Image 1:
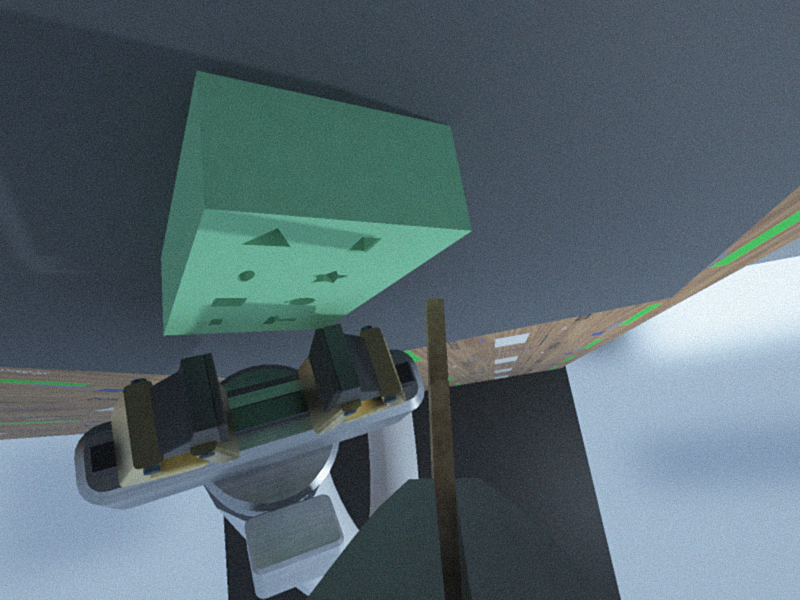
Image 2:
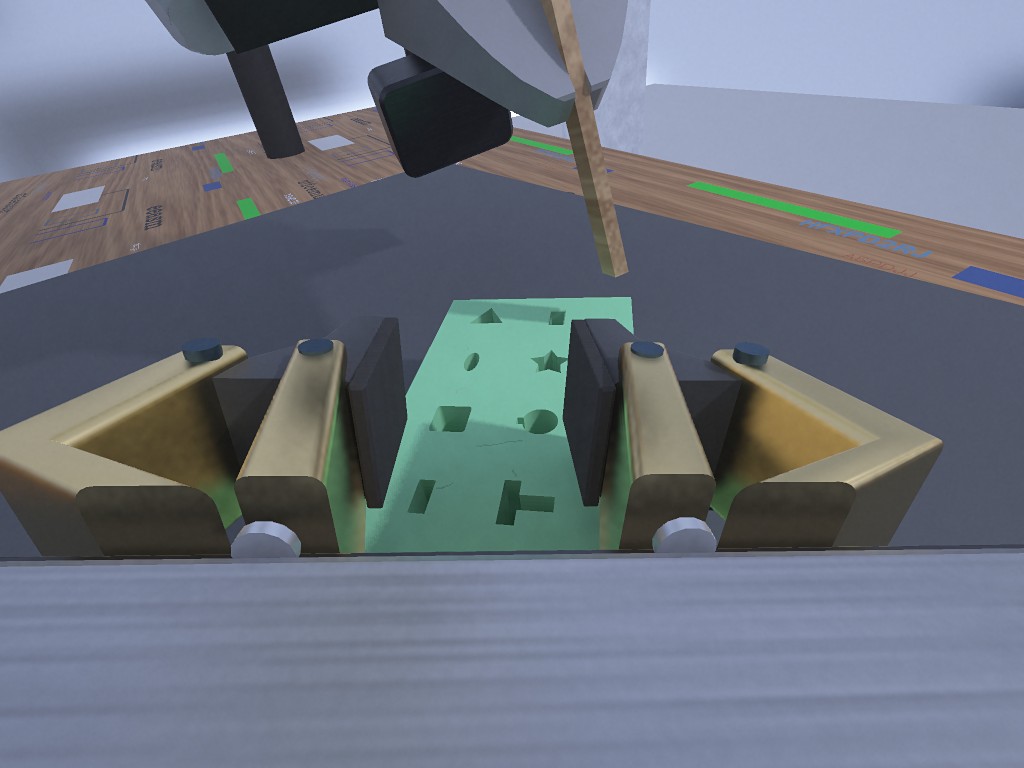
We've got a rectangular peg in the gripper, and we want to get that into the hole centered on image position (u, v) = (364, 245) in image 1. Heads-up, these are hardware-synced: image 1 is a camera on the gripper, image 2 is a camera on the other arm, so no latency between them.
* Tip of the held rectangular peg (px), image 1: [434, 306]
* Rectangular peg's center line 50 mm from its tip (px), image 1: [446, 548]
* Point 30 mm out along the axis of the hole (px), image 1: [383, 380]
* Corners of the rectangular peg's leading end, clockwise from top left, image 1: [426, 298], [443, 298], [441, 313], [425, 313]
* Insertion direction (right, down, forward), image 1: [-0.15, -0.96, 0.24]
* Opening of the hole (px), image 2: [556, 317]
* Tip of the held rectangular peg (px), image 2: [615, 272]
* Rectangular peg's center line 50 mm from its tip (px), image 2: [565, 58]
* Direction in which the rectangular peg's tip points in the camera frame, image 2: [0.31, 0.84, 0.44]
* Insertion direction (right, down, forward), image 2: [0.11, 0.77, 0.62]
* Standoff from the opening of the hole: 14 mm
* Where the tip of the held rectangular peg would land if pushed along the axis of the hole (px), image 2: [613, 317]
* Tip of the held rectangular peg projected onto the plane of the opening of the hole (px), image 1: [424, 249]
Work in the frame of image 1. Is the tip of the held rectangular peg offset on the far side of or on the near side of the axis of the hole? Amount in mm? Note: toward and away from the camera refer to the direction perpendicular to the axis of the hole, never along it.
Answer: Far side, 9 mm
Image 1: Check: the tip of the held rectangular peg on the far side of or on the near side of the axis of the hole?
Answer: Far side
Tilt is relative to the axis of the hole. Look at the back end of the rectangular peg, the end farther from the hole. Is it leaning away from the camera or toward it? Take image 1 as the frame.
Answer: Toward it
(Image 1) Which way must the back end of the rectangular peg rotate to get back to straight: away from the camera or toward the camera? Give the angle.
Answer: Away from the camera, 15°
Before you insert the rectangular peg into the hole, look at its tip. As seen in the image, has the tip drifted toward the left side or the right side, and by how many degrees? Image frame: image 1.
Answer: The right side, 7 degrees
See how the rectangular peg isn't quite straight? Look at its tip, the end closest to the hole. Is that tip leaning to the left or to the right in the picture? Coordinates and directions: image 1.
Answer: Right
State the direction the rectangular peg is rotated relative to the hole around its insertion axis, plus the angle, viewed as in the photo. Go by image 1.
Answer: counterclockwise, 29°
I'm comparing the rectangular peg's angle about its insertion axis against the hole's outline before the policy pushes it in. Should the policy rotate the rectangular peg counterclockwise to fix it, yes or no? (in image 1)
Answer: No.
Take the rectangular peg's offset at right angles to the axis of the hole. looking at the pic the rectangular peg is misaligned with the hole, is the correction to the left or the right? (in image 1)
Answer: to the left
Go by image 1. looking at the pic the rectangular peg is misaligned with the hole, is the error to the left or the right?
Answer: to the right
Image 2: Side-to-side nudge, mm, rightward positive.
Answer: -16 mm
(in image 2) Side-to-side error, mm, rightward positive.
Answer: 16 mm
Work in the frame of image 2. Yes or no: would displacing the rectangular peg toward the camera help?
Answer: No
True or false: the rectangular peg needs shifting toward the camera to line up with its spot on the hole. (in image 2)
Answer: False
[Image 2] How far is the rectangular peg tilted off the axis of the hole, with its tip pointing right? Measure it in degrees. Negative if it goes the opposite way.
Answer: 13
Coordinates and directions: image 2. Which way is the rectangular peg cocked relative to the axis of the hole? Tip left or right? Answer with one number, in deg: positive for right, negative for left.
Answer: 13
